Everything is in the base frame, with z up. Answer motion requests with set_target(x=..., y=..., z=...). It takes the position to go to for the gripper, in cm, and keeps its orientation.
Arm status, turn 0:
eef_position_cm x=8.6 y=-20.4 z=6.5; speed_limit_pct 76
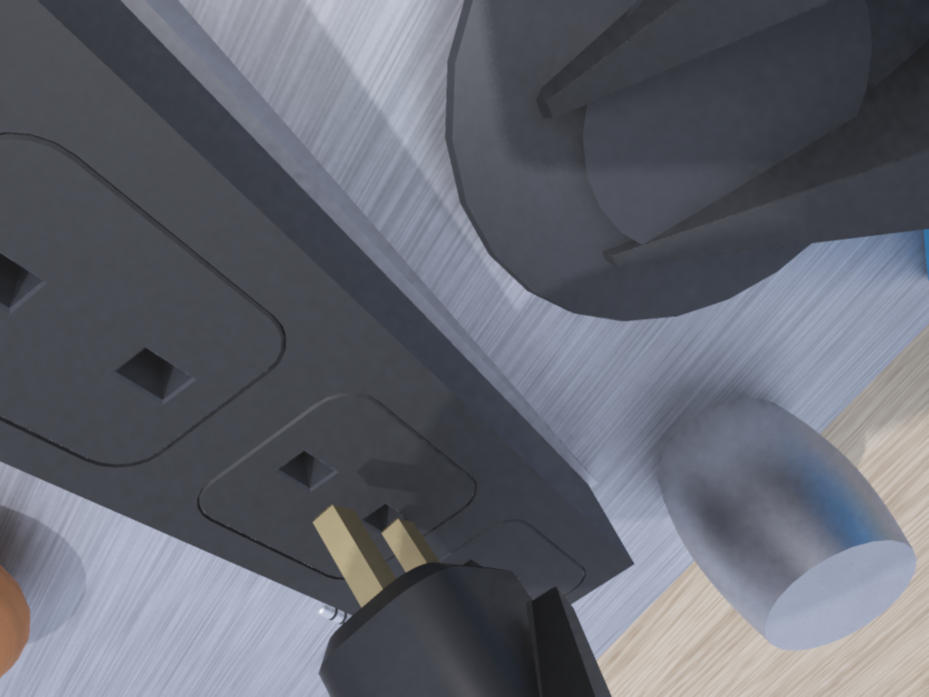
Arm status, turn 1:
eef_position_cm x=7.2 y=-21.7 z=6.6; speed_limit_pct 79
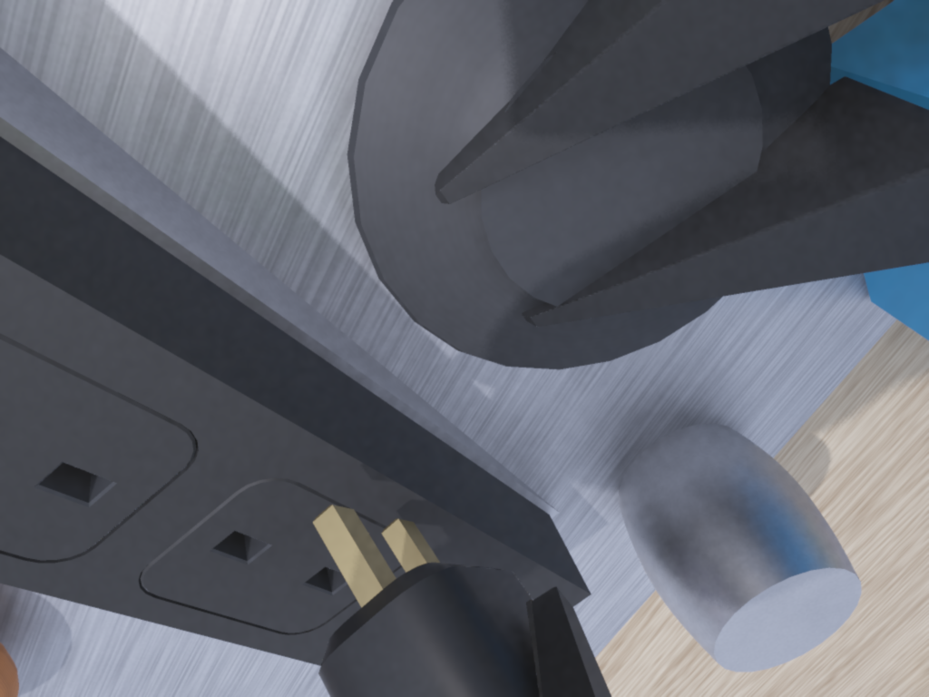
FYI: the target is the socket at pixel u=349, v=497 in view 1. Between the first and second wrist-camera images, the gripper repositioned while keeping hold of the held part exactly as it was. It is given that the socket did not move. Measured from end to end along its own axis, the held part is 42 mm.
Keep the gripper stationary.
set_target(x=7.2, y=-21.7, z=6.6)
